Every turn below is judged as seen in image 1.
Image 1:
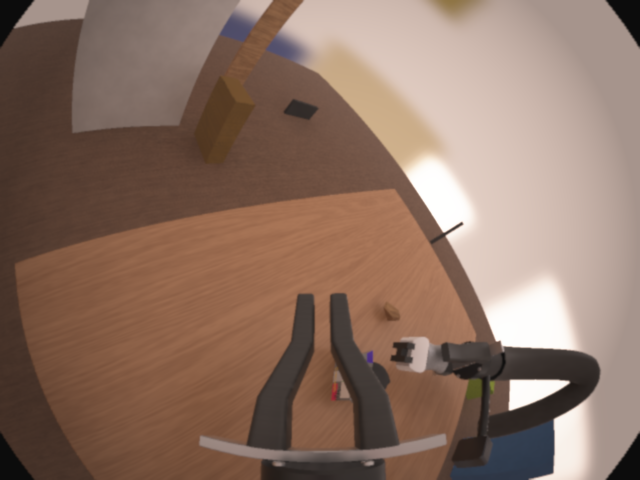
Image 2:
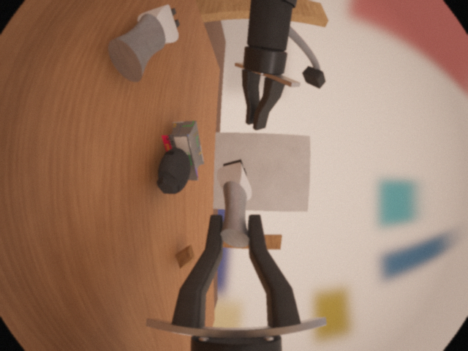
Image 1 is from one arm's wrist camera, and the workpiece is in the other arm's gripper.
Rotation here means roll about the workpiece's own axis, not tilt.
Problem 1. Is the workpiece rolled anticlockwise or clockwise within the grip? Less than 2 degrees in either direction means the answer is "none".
clockwise
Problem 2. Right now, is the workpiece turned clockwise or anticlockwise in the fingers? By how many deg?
18 degrees clockwise
